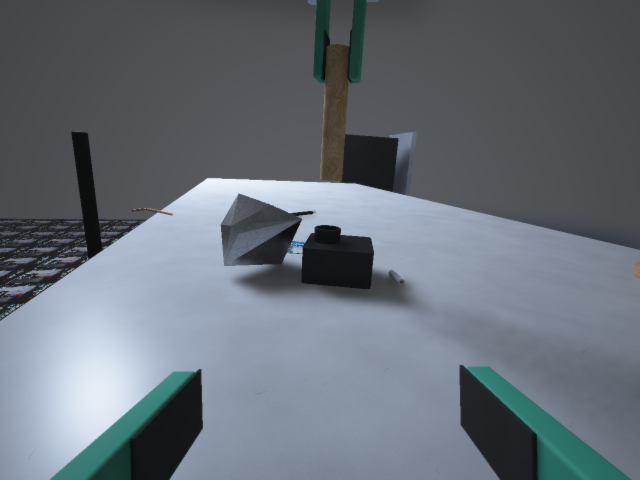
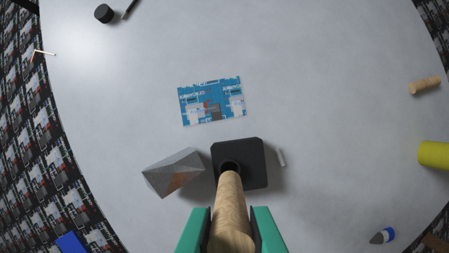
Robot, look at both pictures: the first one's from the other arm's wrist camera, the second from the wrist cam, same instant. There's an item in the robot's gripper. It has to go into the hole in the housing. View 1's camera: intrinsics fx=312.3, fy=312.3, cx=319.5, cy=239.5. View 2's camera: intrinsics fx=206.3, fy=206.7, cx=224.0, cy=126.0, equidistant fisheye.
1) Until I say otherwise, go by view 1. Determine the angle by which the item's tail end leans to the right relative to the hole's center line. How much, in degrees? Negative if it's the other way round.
0
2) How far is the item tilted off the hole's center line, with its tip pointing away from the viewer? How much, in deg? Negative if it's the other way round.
0
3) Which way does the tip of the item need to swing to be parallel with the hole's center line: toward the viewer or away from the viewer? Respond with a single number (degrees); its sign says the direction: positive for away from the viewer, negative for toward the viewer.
0
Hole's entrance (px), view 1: (327, 227)
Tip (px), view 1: (330, 180)
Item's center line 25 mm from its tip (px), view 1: (332, 151)
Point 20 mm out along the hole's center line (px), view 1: (329, 206)
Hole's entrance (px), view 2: (229, 170)
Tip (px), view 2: (229, 181)
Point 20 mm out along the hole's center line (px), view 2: (229, 174)
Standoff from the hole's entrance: 44.8 mm
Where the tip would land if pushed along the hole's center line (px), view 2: (229, 170)
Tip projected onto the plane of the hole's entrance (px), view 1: (328, 227)
